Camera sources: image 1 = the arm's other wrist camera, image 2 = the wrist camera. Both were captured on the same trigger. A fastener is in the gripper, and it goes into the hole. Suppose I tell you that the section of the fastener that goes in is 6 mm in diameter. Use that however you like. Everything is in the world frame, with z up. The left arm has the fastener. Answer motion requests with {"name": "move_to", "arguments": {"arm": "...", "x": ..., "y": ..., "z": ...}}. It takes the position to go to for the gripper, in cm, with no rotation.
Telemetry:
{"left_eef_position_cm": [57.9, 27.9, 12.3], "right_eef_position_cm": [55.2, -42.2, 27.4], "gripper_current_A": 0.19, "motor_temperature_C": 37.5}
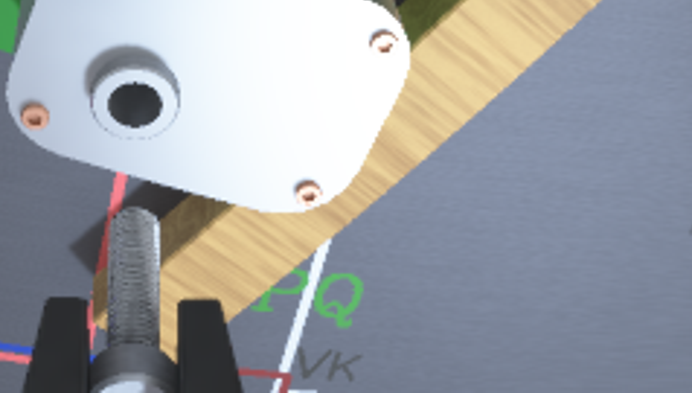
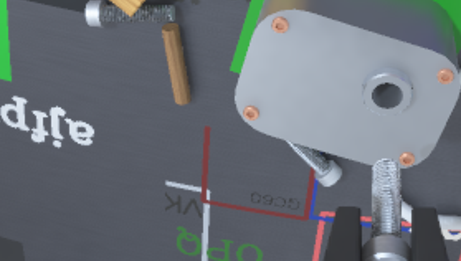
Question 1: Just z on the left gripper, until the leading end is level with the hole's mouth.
{"name": "move_to", "arguments": {"arm": "left", "x": 57.9, "y": 27.9, "z": 9.6}}

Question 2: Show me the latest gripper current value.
0.19 A

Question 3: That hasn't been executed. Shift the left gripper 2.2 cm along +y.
{"name": "move_to", "arguments": {"arm": "left", "x": 57.9, "y": 30.1, "z": 12.3}}
